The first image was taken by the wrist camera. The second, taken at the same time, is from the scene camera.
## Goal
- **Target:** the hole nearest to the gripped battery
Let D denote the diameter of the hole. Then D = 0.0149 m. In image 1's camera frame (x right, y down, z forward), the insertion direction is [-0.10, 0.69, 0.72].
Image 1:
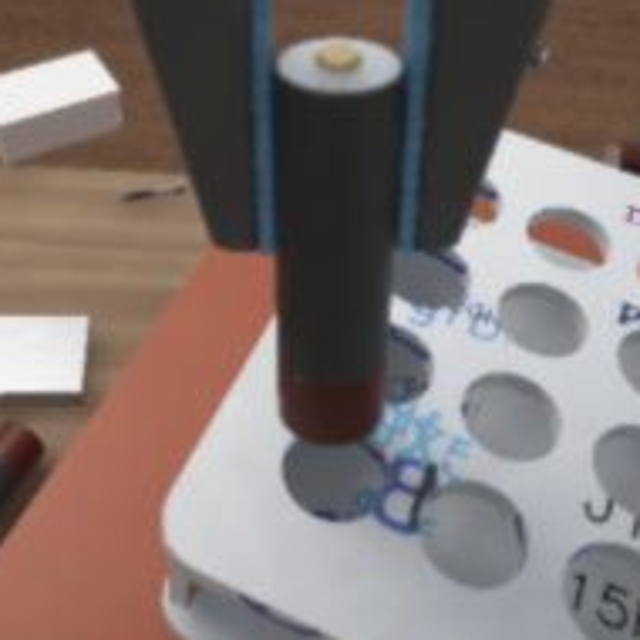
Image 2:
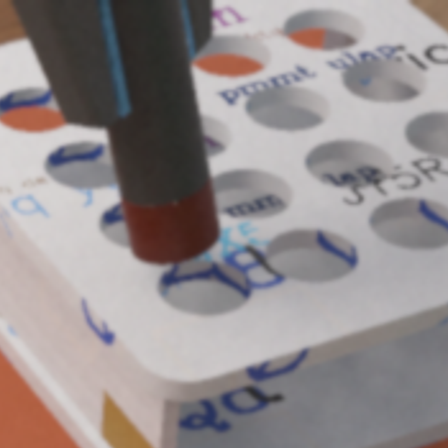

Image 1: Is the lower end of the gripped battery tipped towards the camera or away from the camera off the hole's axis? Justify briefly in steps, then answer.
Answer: Lower end at (330, 408)
50 mm back along its center line: (339, 63)
If it were straight, that would be at (394, 128)
The difference has a component of 62.8 px away from the camera
At about 6.33 px/mm, that's 62.8 / 6.33 = 9.9 mm
Its tail end leans asin(9.9 / 50) = 11° that way, so its lower end points towards the camera
Final answer: Towards

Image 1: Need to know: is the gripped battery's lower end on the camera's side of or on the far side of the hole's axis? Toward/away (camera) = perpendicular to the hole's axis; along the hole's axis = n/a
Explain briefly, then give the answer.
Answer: Image 1: lower end at (330, 408), hole at (336, 470)
Image 2: lower end at (176, 241), hole at (204, 287)
Let g be the gap along the axis, d the offset away from image 1's camera, and s the offset to the right in image 1
s ≈ -2.6 mm
In image 1 it looks 7.5 mm out along the axis: 0.49 g + 0.87 d + 0.02 s = 7.5
In image 2 it looks 6.7 mm out along the axis: 0.82 g + 0.42 d + 0.4 s = 6.7
Solving: g = 7.0 mm, d = 4.7 mm
Final answer: Far side

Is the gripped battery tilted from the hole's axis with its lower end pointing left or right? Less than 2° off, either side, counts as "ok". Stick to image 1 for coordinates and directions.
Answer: Right
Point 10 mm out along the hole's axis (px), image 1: (345, 432)
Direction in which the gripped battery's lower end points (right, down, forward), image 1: [0.00, 0.84, 0.54]
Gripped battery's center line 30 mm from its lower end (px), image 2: (142, 67)
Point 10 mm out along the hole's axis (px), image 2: (210, 234)
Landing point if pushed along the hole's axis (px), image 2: (172, 279)
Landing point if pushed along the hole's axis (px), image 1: (324, 435)
